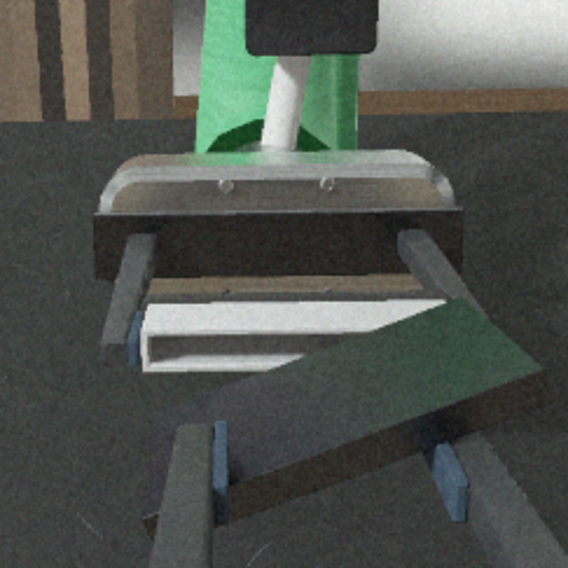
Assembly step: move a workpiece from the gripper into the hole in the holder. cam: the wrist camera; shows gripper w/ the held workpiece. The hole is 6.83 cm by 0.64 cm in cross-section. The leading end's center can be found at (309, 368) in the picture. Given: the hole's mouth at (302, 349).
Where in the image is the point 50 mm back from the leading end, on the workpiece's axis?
(342, 452)
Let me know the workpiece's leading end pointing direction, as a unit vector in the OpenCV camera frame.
[-0.01, -0.21, 0.98]
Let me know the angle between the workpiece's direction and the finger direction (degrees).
3°
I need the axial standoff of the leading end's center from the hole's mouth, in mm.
22.0 mm
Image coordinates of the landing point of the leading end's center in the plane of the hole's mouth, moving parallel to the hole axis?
(302, 339)
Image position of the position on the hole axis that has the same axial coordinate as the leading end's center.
(309, 380)
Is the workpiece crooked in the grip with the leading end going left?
yes
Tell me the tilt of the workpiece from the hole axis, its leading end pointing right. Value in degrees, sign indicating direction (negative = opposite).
-3
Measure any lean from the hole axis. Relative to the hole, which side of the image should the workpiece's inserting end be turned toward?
Right
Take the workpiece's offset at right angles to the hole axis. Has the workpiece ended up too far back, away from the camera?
No
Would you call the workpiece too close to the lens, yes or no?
Yes
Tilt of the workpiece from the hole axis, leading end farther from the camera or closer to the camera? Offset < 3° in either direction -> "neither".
neither
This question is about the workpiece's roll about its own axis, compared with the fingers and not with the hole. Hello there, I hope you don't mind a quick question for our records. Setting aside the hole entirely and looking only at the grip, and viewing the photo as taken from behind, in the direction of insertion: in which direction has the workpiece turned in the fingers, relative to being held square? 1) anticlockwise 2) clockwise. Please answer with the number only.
1
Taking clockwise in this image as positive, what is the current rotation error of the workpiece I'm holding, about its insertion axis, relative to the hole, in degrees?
-20°
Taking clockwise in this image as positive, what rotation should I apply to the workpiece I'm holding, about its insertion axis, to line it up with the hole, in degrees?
+20°
